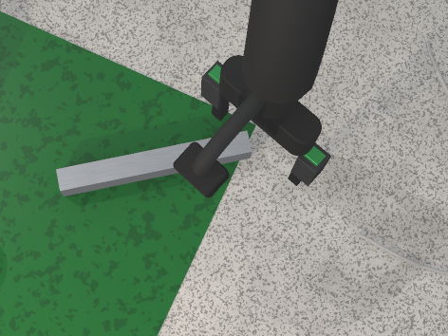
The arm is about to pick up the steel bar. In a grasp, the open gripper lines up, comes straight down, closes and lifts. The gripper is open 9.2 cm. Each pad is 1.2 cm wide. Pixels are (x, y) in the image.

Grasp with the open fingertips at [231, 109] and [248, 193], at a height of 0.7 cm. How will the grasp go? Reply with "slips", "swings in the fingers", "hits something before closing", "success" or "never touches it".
swings in the fingers
